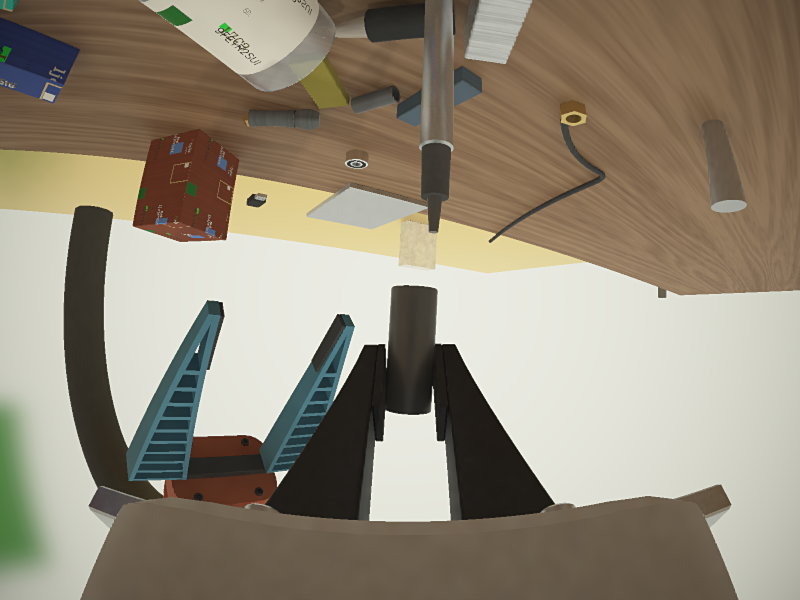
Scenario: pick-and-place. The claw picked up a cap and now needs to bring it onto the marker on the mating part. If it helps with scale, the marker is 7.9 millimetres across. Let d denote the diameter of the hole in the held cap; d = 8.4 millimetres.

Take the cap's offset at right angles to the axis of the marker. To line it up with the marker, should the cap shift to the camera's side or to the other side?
the other side
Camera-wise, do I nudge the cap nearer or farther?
farther
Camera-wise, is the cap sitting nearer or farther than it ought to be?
nearer
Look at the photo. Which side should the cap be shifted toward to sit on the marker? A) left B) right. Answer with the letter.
B
